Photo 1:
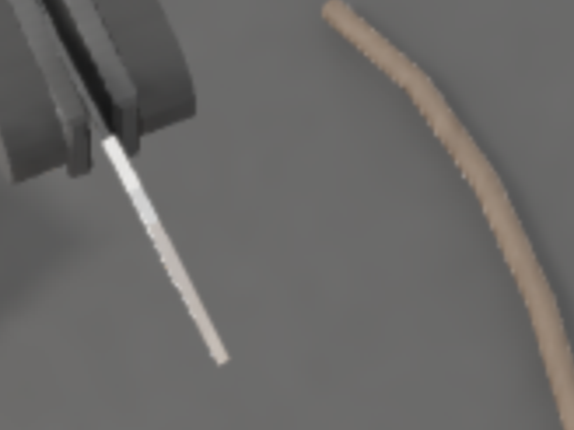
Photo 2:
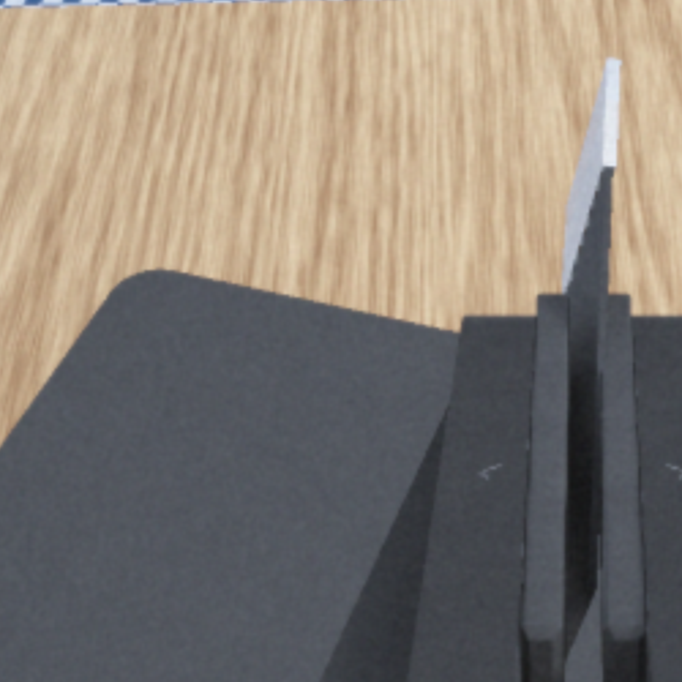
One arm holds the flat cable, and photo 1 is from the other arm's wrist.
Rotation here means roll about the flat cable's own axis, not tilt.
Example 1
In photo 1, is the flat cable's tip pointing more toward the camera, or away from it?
Toward

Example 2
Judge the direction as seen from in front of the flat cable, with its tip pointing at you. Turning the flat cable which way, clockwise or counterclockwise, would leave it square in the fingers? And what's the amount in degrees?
Clockwise, 10.8 degrees
